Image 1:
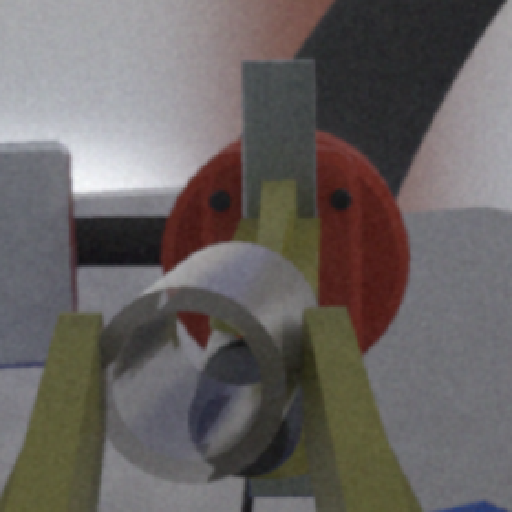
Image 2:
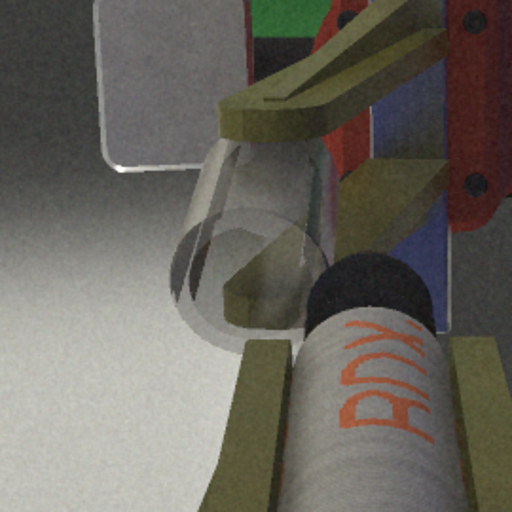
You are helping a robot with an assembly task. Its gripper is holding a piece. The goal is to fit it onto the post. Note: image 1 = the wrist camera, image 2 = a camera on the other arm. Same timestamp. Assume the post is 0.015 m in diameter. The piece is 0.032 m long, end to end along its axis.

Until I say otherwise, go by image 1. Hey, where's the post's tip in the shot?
(242, 432)
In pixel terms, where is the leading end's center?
(238, 324)
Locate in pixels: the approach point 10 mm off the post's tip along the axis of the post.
(238, 453)
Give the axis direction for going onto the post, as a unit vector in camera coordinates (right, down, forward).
[0.08, -0.06, 0.99]
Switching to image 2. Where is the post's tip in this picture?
(369, 296)
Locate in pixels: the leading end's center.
(250, 283)
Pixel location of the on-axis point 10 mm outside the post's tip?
(369, 270)
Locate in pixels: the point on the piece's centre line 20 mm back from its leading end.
(262, 221)
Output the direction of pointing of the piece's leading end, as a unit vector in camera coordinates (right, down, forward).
[-0.02, 0.34, -0.94]
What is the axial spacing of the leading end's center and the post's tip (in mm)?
5.3
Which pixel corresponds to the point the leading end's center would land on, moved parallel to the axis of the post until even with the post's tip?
(247, 298)
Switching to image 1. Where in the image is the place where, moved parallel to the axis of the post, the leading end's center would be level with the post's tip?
(240, 316)
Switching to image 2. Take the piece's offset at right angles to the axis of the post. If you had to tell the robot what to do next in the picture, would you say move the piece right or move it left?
I'd say move it right.
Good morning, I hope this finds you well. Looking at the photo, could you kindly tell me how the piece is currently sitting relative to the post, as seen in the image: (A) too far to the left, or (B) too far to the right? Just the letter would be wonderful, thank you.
A
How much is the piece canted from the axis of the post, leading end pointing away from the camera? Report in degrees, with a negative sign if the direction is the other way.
6
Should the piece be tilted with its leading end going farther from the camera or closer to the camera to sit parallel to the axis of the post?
Closer
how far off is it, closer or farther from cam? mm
farther, 1.7 mm
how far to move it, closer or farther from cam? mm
closer, 1.7 mm
